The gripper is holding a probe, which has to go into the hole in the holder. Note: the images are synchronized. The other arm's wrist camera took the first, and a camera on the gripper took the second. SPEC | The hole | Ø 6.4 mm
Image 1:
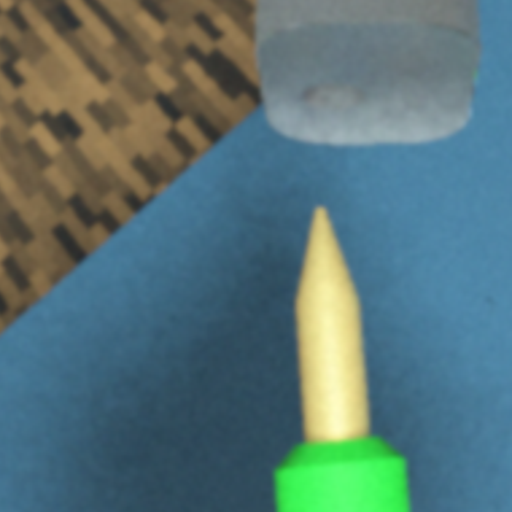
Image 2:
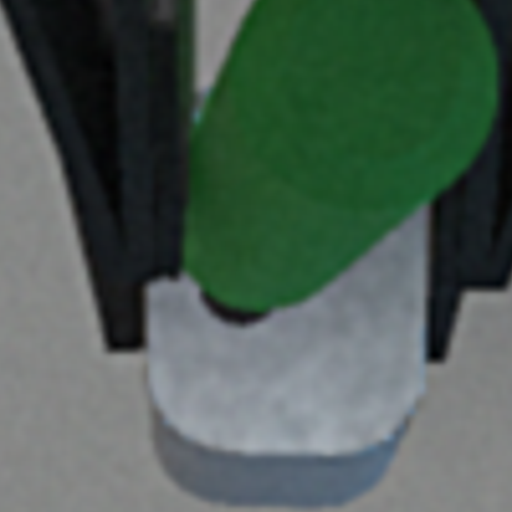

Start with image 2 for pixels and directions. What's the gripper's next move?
Swing the probe's rear end 5° to the left and 8° toward the top of the picture, pivoting on its tip. Move the probe 1.3 mm to the right and 1.2 mm toward the top of the picture. Then slide it straight in.
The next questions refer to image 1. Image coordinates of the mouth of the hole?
(333, 96)
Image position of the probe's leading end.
(320, 208)
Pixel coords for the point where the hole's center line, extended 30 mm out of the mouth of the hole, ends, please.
(331, 405)
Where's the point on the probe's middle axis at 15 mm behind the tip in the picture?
(332, 368)
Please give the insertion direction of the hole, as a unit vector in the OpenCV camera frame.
[-0.02, -0.90, 0.43]
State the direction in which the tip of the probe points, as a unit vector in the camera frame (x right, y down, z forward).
[-0.10, -0.95, 0.30]
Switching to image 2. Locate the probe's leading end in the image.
(226, 261)
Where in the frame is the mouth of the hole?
(241, 285)
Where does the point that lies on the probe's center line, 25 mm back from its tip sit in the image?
(264, 210)
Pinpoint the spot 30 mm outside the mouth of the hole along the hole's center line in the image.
(250, 165)
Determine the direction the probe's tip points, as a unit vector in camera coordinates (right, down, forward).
[-0.17, 0.04, 0.99]
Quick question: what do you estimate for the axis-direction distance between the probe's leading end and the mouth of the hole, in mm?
11.2 mm
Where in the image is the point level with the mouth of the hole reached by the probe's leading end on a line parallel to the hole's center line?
(224, 300)
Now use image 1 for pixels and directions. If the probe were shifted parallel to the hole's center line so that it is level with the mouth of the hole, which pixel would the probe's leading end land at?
(321, 101)
